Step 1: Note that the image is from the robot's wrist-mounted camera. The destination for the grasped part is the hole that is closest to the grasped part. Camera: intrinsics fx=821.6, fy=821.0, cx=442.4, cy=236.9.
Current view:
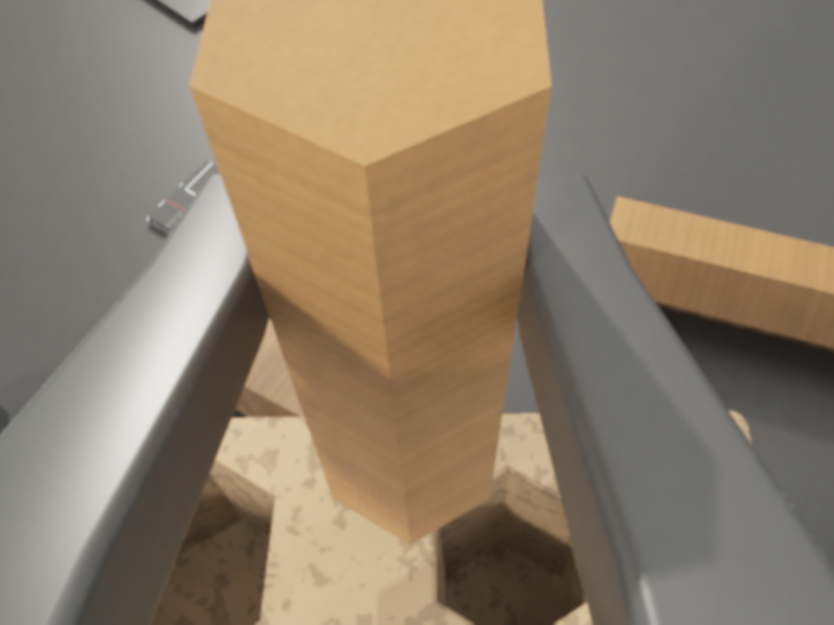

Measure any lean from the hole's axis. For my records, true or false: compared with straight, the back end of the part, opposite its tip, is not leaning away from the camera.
True
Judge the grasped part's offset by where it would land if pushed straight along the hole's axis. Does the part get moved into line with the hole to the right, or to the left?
right
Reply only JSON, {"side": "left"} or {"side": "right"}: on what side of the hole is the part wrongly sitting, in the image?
{"side": "left"}
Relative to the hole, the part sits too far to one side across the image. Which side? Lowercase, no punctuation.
left
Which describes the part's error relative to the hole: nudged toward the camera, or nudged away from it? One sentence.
It's nudged away from the camera.
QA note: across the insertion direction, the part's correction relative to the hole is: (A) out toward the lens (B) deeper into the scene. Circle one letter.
A
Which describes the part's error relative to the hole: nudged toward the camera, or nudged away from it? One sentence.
It's nudged away from the camera.
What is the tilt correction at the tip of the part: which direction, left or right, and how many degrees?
Right, 2°
